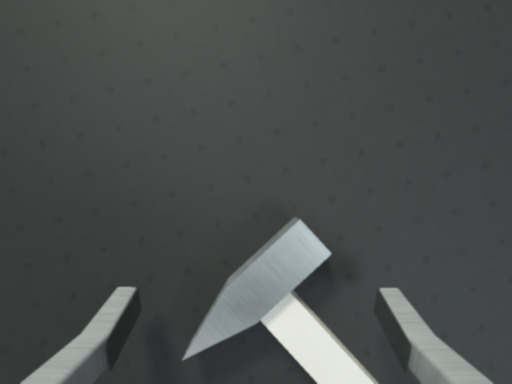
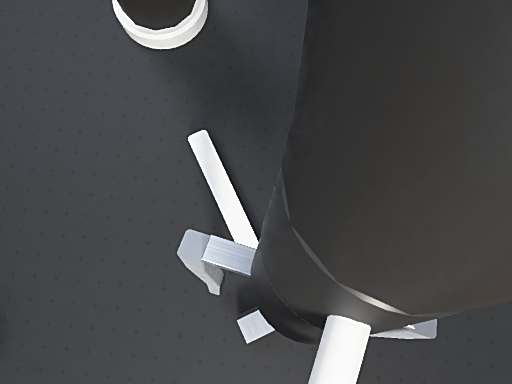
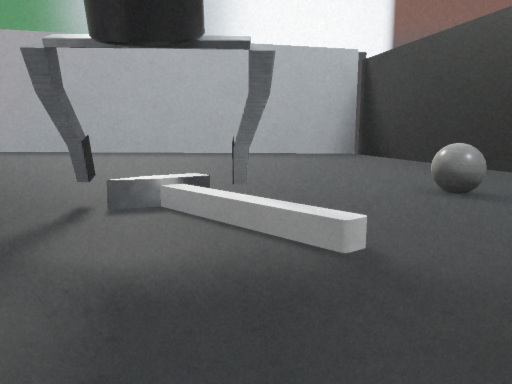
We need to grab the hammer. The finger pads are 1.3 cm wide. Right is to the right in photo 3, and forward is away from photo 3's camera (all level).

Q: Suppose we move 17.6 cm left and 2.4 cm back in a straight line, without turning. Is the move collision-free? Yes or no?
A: No
